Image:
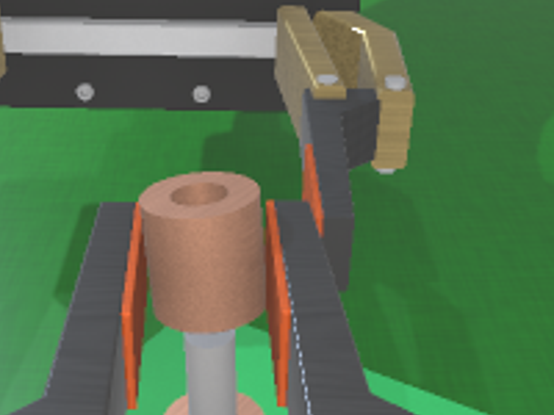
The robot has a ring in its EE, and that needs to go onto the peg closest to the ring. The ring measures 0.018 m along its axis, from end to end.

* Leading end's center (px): (210, 304)
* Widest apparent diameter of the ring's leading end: 114 px
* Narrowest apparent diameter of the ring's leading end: 56 px
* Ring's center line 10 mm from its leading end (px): (204, 246)
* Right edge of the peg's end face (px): (235, 331)
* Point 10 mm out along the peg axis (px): (207, 280)
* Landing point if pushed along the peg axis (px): (212, 342)
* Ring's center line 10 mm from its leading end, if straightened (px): (208, 249)

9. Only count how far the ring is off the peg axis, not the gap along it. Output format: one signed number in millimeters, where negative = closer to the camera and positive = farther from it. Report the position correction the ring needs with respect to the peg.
3

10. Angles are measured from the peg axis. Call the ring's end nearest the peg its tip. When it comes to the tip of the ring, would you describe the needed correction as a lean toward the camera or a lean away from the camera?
Away

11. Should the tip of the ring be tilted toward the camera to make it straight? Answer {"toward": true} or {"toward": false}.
{"toward": false}
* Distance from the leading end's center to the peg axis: 3 mm
